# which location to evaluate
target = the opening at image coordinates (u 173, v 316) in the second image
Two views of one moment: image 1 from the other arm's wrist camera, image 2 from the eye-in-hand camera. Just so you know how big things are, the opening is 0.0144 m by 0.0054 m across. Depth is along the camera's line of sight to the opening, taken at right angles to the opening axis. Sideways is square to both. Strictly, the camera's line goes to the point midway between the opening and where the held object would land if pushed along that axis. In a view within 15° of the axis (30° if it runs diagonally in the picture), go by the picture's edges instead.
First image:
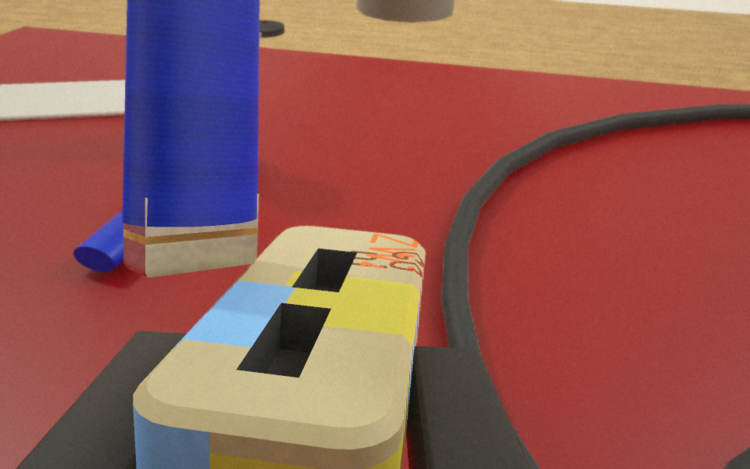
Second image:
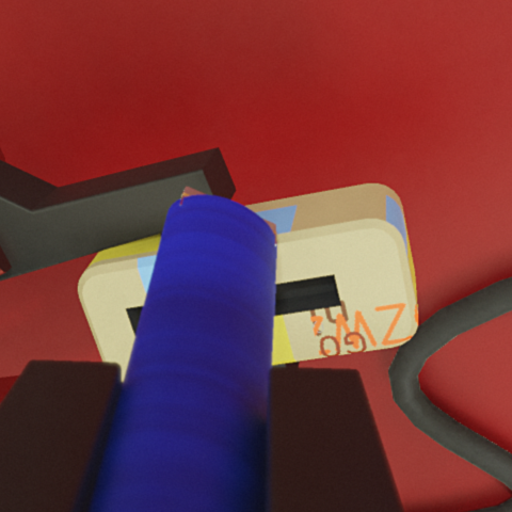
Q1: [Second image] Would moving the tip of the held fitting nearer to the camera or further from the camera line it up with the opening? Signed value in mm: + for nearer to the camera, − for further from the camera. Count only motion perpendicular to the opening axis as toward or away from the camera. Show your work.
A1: The second image: tip at (224, 219), opening at (173, 316)
The first image: tip at (193, 265), opening at (289, 335)
Let g be the gap along the axis, d the offset away from the second image's camera, and s the offset to the right in the second image
s ≈ 0.9 mm
In the second image it looks -15.7 mm out along the axis: 0.53 g + 0.85 d - 0.01 s = -15.7
In the first image it looks 7.9 mm out along the axis: 0.89 g - 0.35 d + 0.28 s = 7.9
Solving: g = 1.1 mm, d = -19.1 mm
So: -19.1

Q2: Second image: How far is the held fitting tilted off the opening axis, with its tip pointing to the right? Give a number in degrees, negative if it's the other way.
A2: -5

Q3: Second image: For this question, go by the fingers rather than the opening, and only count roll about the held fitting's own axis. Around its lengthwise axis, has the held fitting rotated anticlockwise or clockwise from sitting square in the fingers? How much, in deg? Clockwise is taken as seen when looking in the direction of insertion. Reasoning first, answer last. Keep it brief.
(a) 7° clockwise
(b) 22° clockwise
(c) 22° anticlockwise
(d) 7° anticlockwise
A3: Across its tip, its midline runs from (181, 201) to (266, 237)
Square in the fingers, that would run from (178, 217) to (270, 221)
So it's rolled about 22° clockwise
So: b

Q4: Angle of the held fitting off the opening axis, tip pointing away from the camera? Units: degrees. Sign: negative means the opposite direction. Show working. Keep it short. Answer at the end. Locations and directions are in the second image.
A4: Tip at (224, 219)
50 mm back along its center line: (196, 409)
If it were straight, that would be at (130, 430)
The difference has a component of 42.2 px nearer to the camera
At about 8.95 px/mm, that's 42.2 / 8.95 = 4.7 mm
Its rear end leans asin(4.7 / 50) = 5° that way, so its tip points further from the camera
So: 5

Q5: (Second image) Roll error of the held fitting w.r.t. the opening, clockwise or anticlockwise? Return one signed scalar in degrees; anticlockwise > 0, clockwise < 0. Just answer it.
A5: -38

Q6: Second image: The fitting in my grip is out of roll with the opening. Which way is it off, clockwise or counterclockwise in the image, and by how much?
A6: Clockwise, by 38°.

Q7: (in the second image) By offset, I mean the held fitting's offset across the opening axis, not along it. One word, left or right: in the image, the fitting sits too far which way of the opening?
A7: right
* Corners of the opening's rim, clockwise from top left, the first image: (281, 302), (331, 308), (299, 377), (235, 369)
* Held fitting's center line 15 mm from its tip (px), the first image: (195, 135)
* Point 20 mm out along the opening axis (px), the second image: (139, 389)
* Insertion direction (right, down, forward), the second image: [0.09, -0.42, 0.90]
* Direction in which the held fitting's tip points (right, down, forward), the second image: [-0.03, -0.38, 0.93]
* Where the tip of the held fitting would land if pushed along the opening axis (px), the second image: (225, 216)
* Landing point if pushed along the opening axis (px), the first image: (193, 273)

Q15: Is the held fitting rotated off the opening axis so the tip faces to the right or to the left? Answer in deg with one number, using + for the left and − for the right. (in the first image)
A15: 1

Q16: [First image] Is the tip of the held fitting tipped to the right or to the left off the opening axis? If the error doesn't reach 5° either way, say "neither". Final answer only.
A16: neither
